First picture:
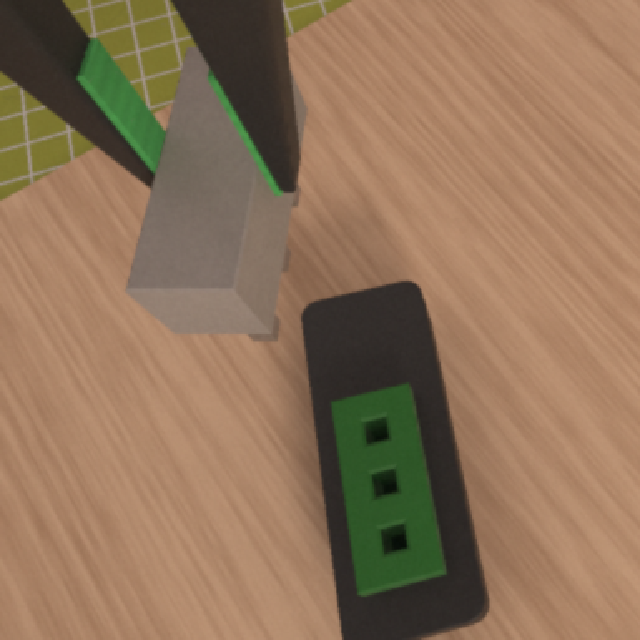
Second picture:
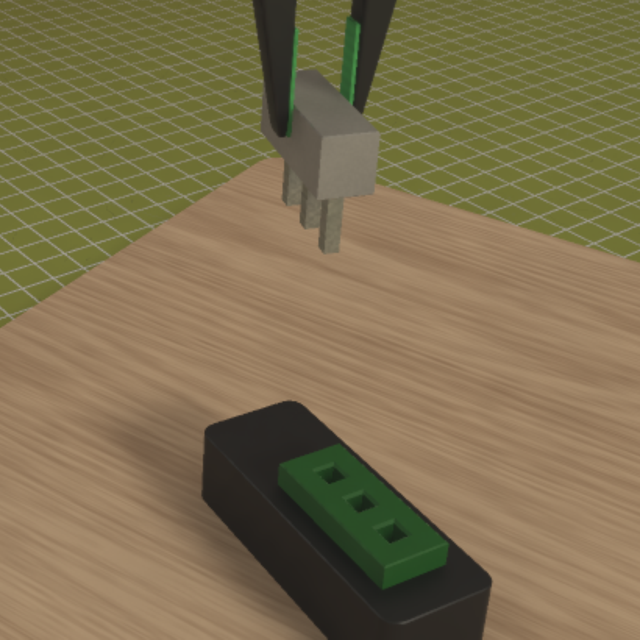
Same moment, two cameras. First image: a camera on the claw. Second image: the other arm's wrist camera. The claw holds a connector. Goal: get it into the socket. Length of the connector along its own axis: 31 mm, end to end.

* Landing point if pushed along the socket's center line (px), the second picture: (291, 445)
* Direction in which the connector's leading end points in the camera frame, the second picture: [0.00, 0.88, 0.47]
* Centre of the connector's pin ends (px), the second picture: (309, 225)
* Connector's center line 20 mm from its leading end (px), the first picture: (237, 200)
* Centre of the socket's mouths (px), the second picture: (360, 501)
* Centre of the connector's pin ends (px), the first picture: (278, 261)
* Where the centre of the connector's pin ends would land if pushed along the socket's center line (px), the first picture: (356, 376)
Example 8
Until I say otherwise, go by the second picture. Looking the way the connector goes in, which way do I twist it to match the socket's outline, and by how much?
Counterclockwise, 14.2°
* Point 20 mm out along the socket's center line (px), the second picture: (368, 433)
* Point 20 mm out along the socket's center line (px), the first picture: (367, 464)
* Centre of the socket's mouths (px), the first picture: (384, 482)
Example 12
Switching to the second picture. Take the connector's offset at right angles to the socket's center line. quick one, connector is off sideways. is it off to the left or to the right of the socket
to the left
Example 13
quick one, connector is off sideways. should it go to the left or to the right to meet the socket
to the right
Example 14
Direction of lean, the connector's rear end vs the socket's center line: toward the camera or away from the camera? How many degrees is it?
0.0 degrees
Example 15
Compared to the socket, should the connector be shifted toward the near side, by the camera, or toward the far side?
Toward the near side, 18 mm.
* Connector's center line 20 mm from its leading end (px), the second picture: (315, 146)
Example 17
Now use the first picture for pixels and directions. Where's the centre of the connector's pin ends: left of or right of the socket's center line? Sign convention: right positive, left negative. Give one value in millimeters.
-9
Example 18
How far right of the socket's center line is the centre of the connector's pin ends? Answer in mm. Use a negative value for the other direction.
-9
